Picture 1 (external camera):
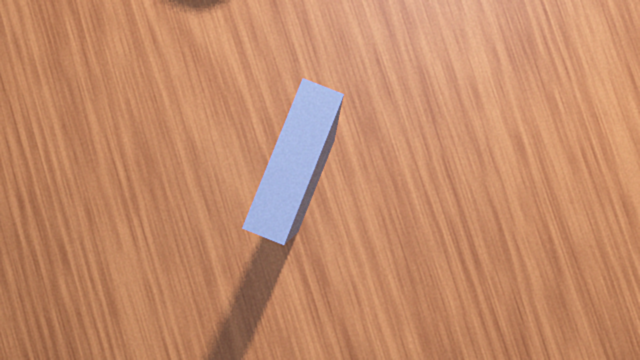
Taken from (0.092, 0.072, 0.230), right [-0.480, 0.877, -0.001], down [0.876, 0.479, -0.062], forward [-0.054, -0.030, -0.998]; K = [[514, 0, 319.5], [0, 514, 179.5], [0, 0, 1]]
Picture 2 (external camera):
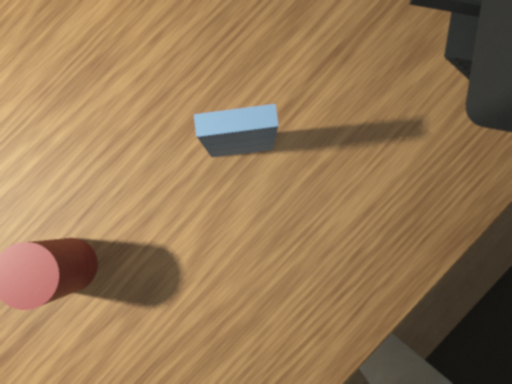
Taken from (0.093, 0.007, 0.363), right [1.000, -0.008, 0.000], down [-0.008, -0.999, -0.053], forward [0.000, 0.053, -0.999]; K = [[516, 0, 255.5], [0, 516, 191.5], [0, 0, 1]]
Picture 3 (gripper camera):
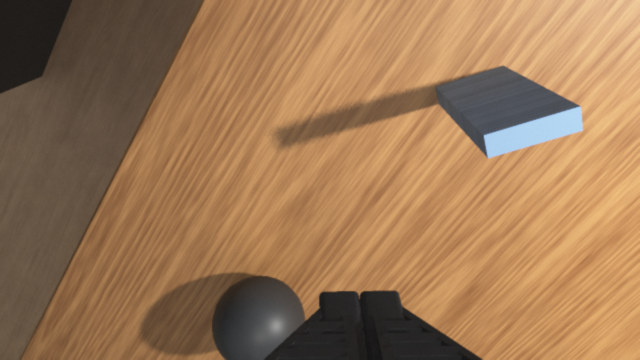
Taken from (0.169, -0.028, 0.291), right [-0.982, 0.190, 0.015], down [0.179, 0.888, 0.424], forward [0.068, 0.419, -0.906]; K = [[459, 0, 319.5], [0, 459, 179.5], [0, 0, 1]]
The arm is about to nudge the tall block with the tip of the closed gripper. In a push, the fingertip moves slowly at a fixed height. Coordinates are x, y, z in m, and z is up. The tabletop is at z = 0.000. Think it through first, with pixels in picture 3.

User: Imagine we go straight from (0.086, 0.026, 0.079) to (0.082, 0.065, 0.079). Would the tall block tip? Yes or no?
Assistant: Center of mass: (496, 105)
Path: (513, 56) to (524, 135)
The push is 0.079 m up, and the edge of the base is 0.006 m past the center of mass.
Tipping takes table friction over about 0.1, and most tables have more.
Answer: Yes
